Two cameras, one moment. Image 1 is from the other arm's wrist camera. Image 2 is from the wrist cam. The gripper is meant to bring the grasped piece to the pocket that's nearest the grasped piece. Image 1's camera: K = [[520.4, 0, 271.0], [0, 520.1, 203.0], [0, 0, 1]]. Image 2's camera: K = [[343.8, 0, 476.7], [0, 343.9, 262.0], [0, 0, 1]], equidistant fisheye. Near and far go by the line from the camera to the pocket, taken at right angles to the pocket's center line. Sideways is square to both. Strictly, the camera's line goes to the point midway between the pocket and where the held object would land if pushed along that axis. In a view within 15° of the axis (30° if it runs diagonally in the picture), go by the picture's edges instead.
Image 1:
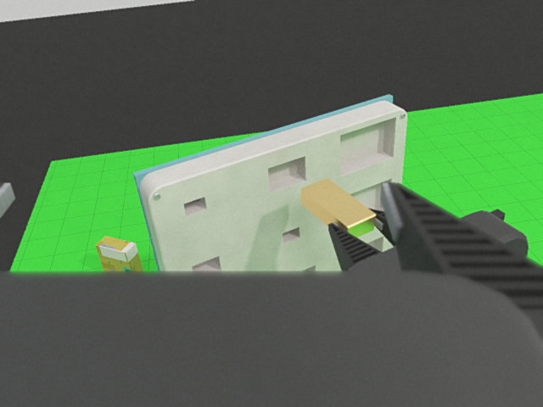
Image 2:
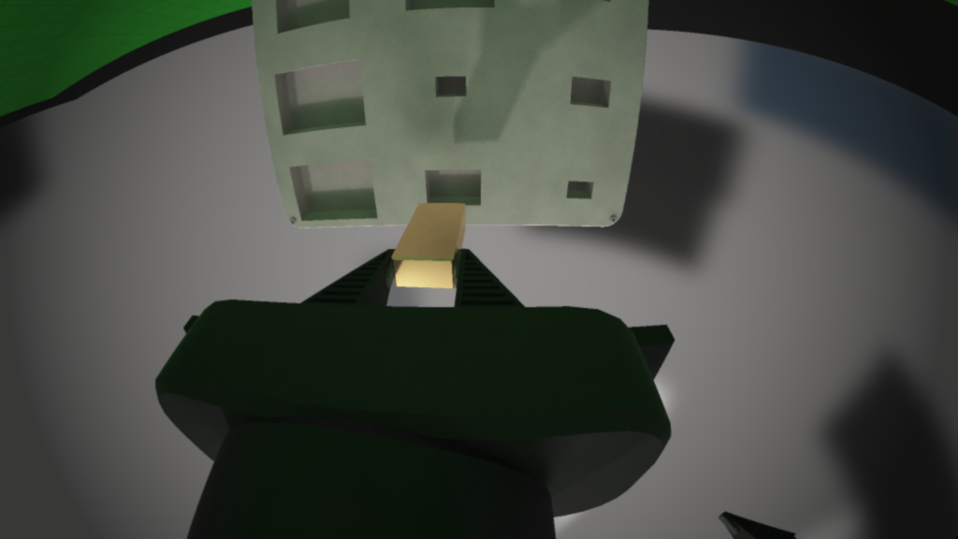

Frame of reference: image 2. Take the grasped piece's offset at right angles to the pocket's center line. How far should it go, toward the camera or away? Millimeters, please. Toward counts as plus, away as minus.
+2.3 mm
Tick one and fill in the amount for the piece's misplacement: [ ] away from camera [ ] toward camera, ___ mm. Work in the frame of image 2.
Away from camera, 2.3 mm
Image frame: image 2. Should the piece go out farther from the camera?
No
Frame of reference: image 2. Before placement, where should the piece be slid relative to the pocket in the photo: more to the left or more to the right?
It should be slid more to the right.
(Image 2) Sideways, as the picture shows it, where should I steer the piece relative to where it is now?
Further right
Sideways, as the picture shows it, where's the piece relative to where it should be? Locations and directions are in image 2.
Too far left
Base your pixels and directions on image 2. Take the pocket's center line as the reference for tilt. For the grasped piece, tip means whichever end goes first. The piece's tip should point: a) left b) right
a
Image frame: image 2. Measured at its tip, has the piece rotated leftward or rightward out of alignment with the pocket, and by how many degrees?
Rightward, 3°
